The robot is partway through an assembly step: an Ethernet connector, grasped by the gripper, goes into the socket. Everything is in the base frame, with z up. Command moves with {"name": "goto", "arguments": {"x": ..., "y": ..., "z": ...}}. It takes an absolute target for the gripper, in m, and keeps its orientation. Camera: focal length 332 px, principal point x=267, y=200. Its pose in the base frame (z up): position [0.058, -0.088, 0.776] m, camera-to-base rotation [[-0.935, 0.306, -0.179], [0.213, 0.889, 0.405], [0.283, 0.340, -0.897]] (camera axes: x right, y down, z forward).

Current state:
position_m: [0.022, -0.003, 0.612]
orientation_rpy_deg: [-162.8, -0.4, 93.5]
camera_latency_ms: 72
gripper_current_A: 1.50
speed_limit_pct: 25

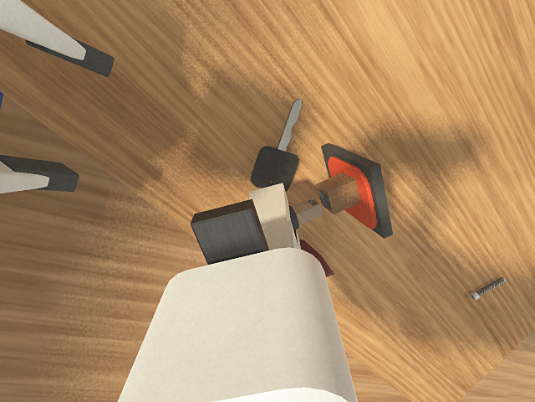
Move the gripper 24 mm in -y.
{"name": "goto", "arguments": {"x": 0.022, "y": -0.027, "z": 0.612}}
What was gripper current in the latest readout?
1.50 A
